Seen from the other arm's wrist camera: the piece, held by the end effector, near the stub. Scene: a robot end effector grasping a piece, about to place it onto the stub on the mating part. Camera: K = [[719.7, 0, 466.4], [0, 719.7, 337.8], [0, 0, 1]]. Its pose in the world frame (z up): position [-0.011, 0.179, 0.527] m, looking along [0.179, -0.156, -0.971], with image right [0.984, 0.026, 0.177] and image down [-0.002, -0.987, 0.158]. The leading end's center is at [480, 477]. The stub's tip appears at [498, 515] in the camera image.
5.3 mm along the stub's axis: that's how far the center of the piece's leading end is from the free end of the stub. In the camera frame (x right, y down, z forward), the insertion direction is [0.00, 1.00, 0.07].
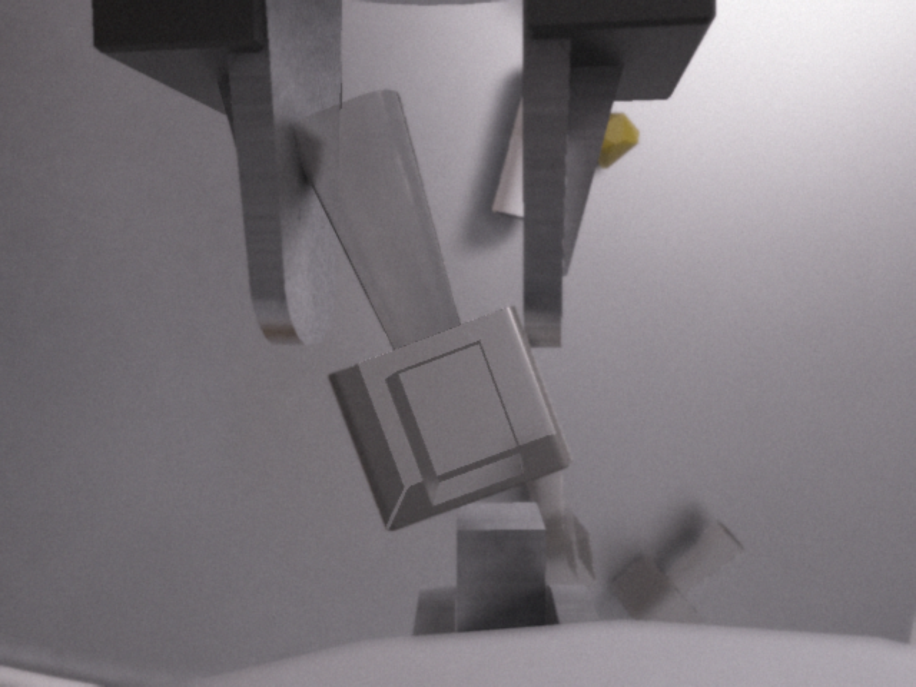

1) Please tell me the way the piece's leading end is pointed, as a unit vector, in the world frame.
[0.35, -0.92, 0.19]
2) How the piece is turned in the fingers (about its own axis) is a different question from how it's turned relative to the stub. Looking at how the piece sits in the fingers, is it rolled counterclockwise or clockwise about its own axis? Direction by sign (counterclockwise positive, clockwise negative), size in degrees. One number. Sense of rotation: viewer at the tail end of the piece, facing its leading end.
6
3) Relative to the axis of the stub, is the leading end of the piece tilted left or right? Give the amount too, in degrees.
21° right
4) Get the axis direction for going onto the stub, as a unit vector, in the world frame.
[0.01, -1.00, 0.09]
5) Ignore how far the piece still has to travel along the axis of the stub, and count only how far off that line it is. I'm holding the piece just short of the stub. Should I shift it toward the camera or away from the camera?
I should shift it away from the camera.
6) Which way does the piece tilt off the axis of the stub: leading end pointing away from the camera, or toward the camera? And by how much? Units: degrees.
2° toward
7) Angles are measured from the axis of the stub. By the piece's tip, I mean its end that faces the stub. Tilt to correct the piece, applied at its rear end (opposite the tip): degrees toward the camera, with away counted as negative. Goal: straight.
2°
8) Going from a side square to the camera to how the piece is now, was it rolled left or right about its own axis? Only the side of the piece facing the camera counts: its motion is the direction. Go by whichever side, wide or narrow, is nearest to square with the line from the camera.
Left
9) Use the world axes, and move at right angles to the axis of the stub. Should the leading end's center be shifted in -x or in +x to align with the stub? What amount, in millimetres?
2.7 mm +x
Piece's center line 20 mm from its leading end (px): [420, 318]
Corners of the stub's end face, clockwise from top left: [456, 502], [536, 502], [545, 529], [456, 530]
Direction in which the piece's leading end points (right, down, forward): [0.35, 0.94, 0.02]
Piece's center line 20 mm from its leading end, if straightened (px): [480, 307]
